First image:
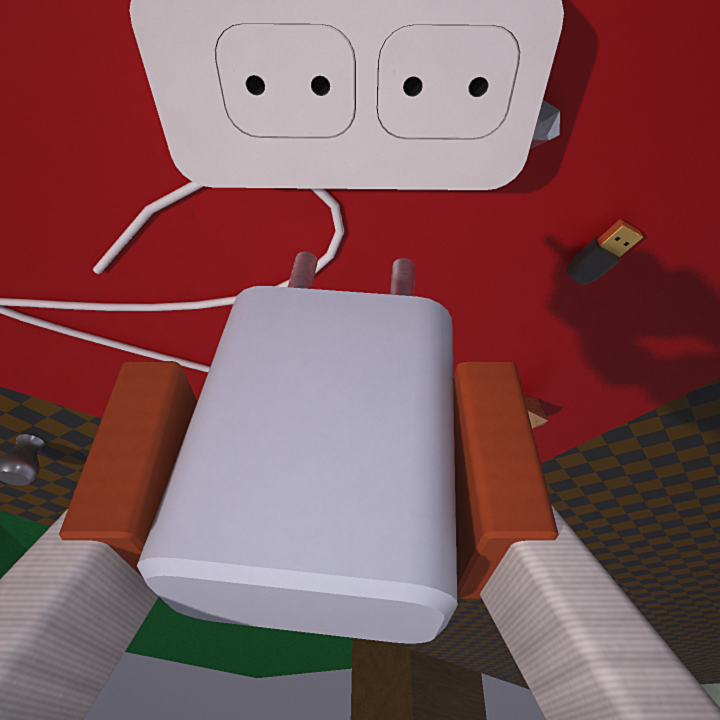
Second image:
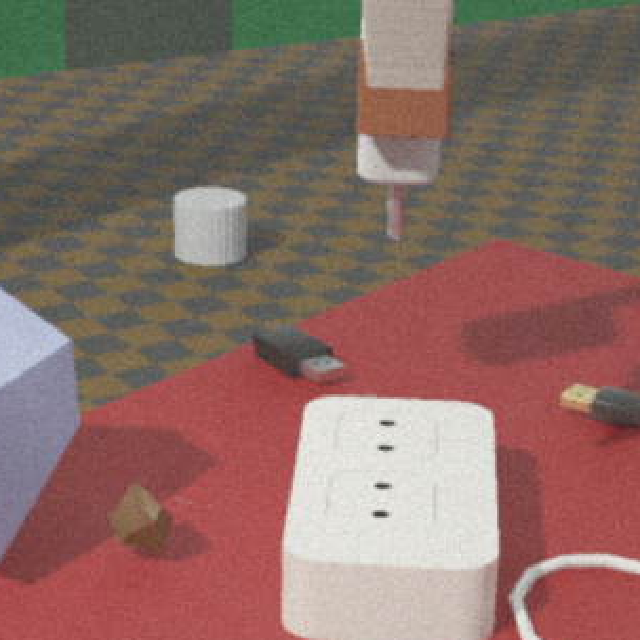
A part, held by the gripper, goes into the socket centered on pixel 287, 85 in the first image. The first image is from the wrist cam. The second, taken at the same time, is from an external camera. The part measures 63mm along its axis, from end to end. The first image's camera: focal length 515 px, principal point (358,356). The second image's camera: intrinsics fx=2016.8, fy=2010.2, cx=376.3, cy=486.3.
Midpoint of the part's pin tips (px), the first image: (355,262)
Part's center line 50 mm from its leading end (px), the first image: (315,504)
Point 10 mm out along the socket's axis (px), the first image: (284,101)
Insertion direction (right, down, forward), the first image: [0.02, -0.77, 0.64]
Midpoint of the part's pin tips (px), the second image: (396,223)
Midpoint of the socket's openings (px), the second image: (381,499)
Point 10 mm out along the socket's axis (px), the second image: (383,469)
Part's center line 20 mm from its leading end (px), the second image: (398,157)
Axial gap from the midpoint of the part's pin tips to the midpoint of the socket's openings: 77.8 mm
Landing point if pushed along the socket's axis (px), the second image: (385,468)
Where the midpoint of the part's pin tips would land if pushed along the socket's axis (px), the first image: (361,87)
